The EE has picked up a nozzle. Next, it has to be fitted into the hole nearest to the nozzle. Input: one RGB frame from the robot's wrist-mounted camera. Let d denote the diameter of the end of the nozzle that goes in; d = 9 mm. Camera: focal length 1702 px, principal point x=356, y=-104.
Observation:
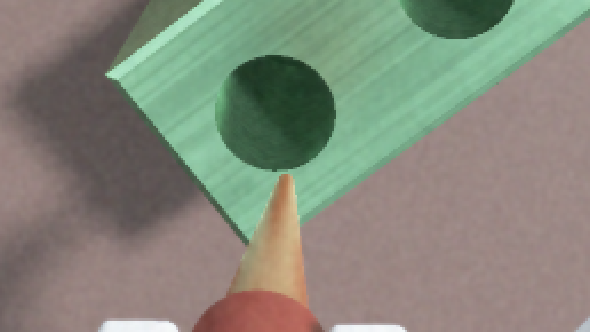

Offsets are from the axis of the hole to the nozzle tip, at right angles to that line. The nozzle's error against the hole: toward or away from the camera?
Away
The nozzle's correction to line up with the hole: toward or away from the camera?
Toward
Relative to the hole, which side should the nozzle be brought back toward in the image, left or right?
Left
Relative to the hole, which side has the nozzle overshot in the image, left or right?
Right
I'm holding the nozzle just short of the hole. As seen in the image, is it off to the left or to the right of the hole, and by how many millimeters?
To the right, 2.7 mm
